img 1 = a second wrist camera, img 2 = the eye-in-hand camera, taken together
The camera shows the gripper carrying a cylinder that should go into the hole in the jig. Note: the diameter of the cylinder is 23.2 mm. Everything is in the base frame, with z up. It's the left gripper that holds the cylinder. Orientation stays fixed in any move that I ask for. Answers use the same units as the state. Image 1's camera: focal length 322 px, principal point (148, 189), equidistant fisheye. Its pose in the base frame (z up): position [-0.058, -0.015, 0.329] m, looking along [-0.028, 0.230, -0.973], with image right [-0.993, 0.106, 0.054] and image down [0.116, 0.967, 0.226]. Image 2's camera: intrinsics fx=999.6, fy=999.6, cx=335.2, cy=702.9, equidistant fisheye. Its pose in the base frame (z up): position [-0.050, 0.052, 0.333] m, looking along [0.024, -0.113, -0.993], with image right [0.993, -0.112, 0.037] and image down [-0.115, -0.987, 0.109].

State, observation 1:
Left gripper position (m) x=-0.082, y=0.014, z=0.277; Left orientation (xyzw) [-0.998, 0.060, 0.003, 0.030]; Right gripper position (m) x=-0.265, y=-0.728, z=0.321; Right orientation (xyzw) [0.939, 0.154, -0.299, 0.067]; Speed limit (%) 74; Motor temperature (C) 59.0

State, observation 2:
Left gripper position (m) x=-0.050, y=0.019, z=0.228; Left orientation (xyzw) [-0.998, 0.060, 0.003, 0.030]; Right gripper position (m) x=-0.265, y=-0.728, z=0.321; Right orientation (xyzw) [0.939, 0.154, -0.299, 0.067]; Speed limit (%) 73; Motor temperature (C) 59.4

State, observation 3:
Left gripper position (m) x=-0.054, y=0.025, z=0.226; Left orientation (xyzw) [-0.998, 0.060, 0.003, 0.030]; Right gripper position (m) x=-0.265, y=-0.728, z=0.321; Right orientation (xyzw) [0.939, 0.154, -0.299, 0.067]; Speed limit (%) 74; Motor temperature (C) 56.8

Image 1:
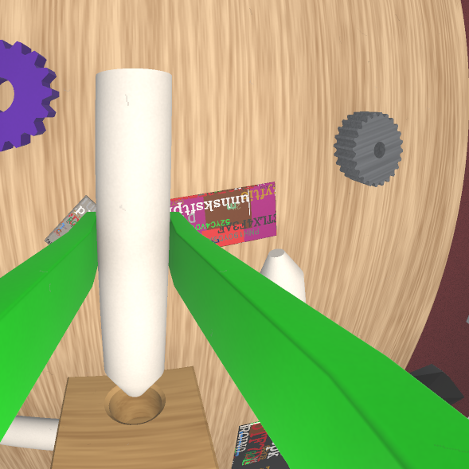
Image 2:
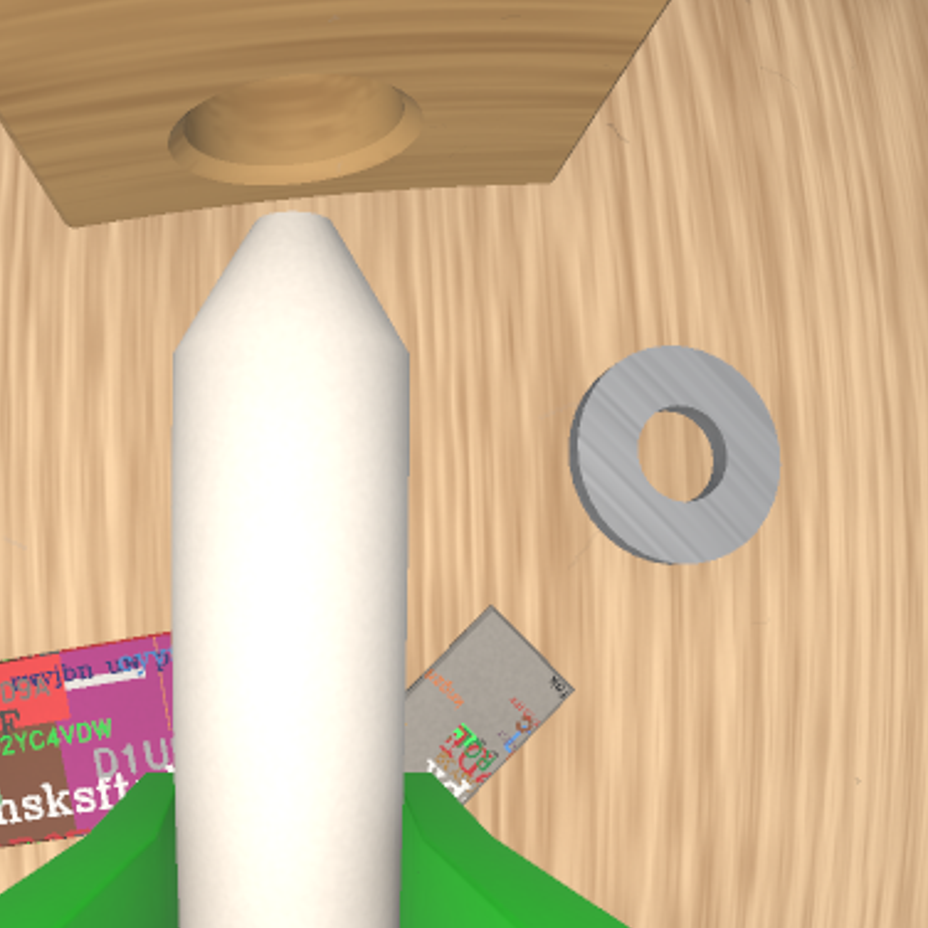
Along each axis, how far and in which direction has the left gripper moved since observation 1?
x=0.028, y=0.011, z=-0.051
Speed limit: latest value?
74%
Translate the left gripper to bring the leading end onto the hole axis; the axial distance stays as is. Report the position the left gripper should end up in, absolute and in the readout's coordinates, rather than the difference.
x=-0.053, y=0.025, z=0.222
